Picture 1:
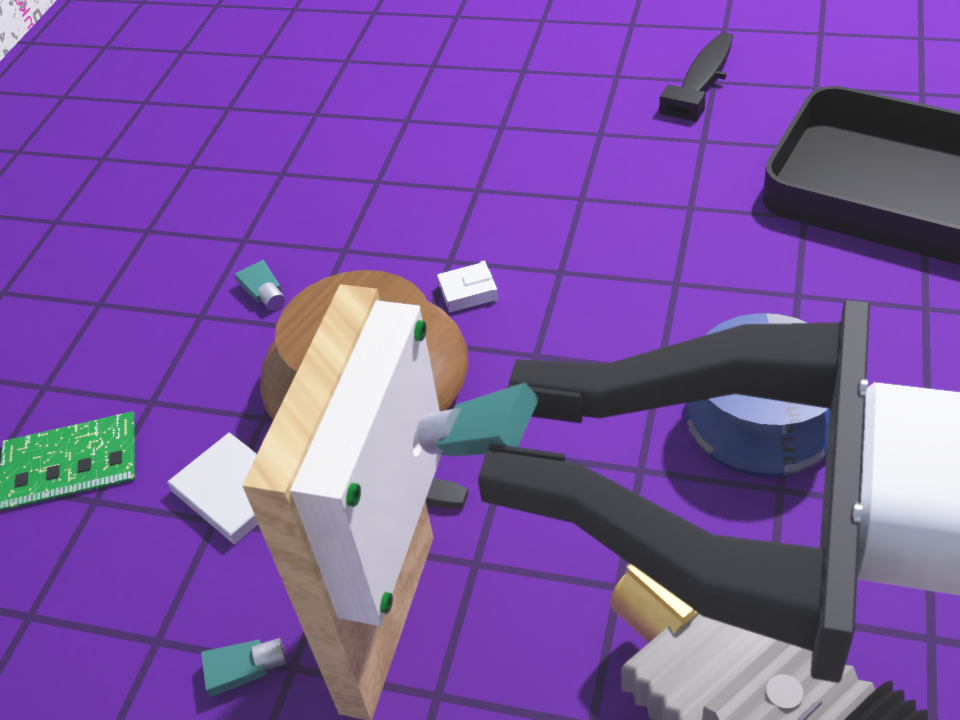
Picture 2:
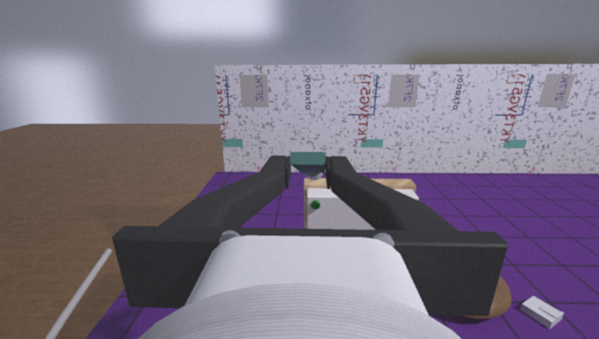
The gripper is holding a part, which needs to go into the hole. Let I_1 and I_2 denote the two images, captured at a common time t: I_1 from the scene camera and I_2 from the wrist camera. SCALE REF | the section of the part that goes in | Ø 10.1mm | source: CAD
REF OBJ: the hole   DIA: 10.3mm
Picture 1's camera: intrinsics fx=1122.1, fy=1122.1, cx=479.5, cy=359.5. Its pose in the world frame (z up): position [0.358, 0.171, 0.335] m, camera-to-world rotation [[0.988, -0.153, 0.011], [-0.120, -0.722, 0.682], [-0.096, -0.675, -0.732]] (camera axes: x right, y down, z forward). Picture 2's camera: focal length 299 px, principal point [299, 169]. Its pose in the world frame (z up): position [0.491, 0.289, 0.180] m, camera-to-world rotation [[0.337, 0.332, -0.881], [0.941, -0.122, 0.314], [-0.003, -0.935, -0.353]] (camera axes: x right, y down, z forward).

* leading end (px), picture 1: [430, 434]
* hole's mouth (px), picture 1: [418, 440]
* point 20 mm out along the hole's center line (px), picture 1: [476, 449]
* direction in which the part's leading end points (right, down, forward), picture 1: [-0.72, 0.18, 0.67]
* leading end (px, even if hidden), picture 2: [314, 171]
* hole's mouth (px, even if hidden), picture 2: [381, 249]
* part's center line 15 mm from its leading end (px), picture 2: [311, 165]
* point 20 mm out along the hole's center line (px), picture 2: [388, 267]
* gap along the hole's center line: 28.7 mm
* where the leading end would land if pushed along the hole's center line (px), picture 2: [313, 155]
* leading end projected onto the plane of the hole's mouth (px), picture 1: [323, 418]

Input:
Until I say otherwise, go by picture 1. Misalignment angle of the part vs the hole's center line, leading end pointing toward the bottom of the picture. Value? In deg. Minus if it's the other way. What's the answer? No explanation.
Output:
13

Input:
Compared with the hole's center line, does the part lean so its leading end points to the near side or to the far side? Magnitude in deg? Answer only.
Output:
31° to the far side

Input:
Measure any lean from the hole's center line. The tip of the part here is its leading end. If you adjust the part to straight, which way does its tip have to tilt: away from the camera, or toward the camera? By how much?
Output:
Toward the camera, 31 degrees

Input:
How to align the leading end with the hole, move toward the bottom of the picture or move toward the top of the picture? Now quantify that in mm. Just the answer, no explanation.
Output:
2.1 mm down

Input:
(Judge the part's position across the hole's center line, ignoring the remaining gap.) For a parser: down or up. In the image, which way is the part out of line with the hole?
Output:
up

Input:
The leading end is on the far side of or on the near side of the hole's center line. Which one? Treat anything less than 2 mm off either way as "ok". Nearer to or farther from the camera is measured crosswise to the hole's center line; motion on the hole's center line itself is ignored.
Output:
near side

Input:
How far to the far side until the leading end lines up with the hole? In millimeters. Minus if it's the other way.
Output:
87.1
